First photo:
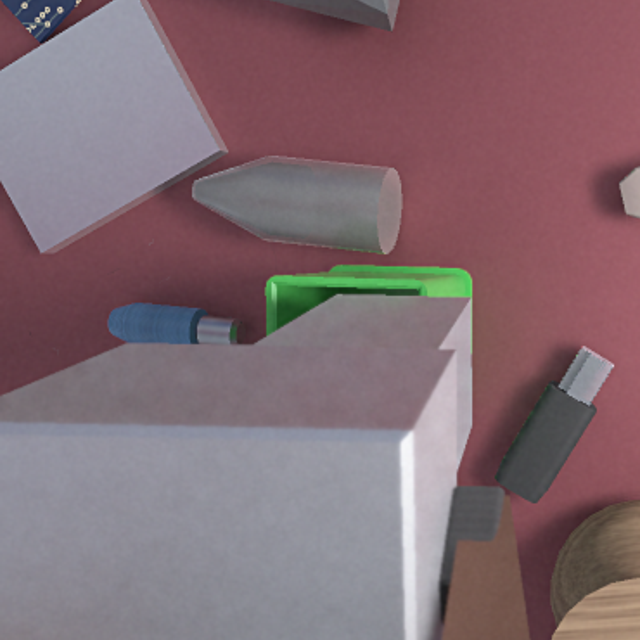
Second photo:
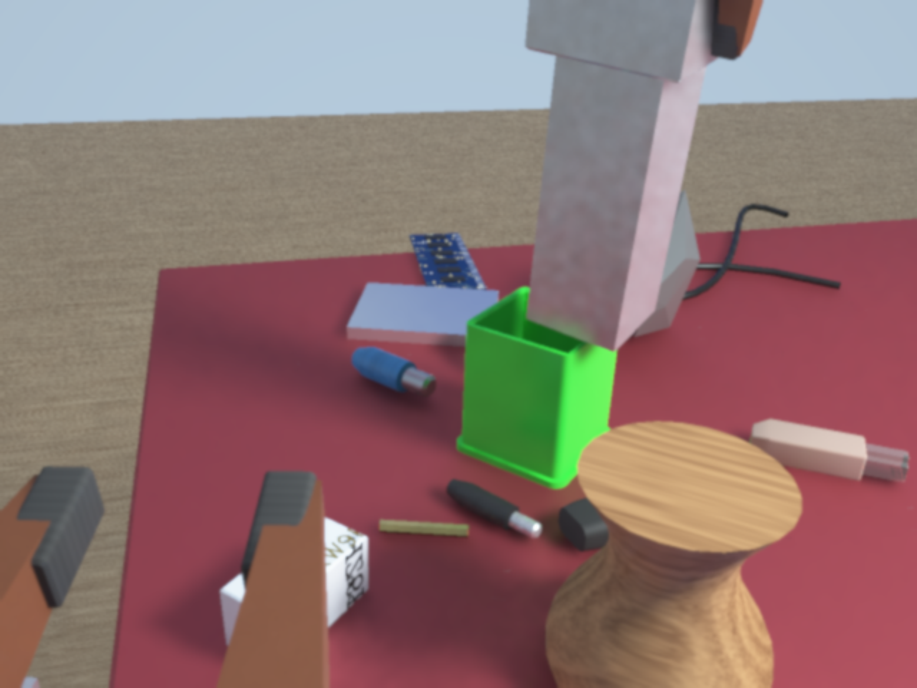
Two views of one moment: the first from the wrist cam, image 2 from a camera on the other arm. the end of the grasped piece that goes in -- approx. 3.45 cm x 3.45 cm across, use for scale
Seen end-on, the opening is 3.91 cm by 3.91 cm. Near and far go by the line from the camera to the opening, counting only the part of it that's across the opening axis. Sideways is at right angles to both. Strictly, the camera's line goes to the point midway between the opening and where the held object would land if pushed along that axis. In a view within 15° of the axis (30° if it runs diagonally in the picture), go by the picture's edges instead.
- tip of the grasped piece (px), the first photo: (405, 361)
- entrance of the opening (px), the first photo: (346, 360)
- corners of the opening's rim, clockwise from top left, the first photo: (274, 285), (417, 289), (417, 434), (277, 428)
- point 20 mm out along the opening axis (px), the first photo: (319, 370)
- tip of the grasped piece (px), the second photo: (591, 314)
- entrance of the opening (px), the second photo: (544, 318)
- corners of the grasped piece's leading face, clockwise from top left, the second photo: (526, 318), (571, 280), (654, 310), (613, 352)
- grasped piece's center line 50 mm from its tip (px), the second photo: (612, 185)
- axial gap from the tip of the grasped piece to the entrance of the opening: 6.4 mm
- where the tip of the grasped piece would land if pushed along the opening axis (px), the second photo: (589, 330)
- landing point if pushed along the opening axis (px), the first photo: (411, 358)

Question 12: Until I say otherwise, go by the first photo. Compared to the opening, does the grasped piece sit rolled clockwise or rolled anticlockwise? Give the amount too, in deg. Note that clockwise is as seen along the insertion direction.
0 deg

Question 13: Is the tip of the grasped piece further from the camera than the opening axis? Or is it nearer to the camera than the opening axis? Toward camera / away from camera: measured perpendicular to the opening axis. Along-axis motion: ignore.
nearer

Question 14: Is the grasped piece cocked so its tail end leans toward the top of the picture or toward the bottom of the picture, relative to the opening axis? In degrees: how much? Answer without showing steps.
down, 7 deg

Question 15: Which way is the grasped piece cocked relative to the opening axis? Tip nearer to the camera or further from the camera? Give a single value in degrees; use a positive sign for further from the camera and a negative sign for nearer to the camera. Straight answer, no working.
2

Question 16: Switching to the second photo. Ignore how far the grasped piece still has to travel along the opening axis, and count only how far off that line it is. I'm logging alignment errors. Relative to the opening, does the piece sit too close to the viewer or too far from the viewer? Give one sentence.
It sits too close to the viewer.

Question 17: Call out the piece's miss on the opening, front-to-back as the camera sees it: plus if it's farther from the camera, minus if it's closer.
-6.6 mm

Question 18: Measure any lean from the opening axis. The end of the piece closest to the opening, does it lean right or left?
It leans left.
